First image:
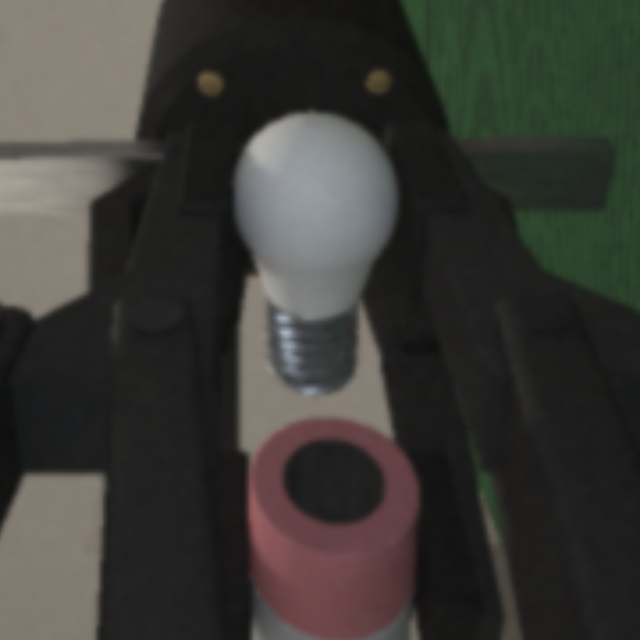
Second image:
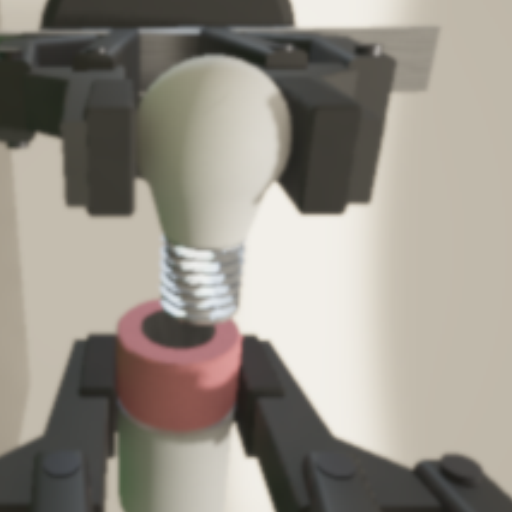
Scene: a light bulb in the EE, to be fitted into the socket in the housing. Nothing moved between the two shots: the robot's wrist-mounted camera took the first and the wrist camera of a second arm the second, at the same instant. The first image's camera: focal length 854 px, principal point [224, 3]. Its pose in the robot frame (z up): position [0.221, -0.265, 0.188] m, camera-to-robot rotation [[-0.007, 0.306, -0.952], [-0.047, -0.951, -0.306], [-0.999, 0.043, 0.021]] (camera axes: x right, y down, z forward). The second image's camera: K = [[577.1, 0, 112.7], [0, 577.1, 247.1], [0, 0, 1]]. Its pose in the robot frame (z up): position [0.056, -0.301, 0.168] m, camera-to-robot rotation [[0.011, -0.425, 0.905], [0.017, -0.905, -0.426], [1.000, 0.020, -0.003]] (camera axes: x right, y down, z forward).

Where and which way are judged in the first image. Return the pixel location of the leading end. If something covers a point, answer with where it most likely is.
[311, 364]
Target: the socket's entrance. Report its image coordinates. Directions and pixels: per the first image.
[333, 479]
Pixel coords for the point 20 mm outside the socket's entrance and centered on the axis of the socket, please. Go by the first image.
[337, 345]
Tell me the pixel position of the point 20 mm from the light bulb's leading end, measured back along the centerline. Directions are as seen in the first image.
[313, 230]
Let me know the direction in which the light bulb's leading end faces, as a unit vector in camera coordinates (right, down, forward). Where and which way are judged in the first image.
[0.02, 0.95, 0.31]
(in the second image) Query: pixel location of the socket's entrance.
[178, 327]
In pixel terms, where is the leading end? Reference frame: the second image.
[200, 304]
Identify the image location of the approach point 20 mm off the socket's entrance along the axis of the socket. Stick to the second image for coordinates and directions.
[182, 217]
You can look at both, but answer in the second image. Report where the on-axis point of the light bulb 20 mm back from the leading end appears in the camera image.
[207, 174]
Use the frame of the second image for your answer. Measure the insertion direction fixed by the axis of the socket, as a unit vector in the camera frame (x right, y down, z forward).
[0.01, 0.90, 0.43]
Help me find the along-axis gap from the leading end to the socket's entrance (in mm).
9.7 mm
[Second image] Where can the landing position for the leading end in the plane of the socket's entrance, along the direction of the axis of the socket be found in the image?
[196, 358]
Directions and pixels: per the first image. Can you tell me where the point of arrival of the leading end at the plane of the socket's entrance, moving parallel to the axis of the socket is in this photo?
[310, 424]
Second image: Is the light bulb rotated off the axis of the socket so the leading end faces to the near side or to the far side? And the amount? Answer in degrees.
0.0°
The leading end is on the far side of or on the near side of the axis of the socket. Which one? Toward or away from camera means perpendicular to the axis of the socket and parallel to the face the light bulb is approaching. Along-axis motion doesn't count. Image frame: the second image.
Near side
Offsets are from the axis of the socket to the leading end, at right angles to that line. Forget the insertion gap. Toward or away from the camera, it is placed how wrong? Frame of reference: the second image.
Too much toward the camera
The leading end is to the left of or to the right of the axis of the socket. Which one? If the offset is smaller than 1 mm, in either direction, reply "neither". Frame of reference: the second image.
Right
